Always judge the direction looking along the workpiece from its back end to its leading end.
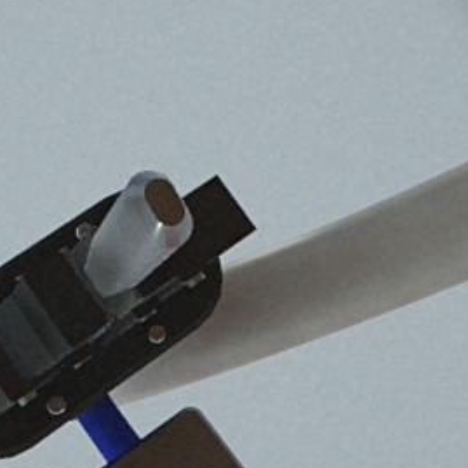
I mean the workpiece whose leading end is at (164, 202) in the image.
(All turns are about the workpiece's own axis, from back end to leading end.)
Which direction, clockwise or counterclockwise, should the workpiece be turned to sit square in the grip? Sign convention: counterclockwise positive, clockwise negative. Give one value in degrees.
-6
